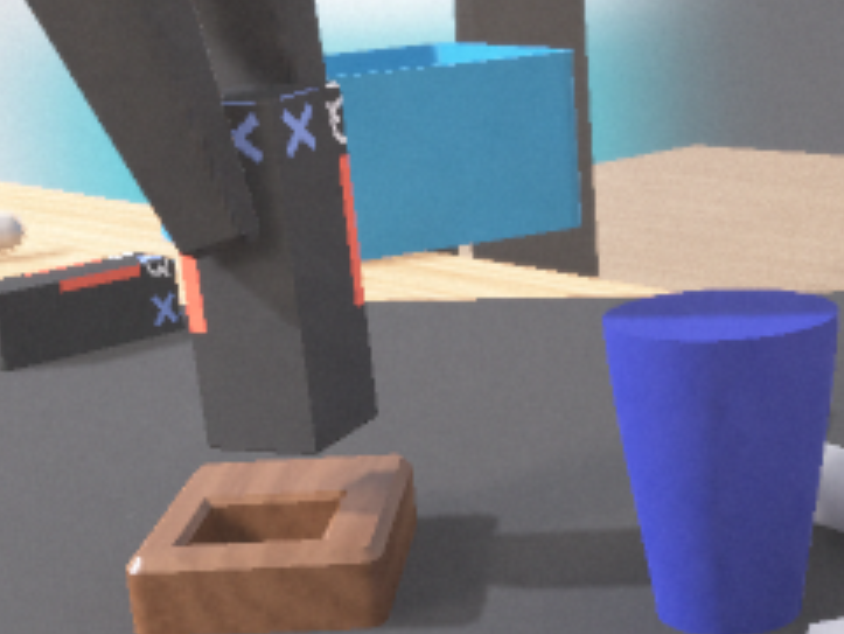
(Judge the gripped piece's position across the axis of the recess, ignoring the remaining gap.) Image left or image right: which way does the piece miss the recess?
Image right
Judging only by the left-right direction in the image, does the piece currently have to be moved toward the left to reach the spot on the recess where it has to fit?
Yes
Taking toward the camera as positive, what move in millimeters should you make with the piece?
6.9 mm
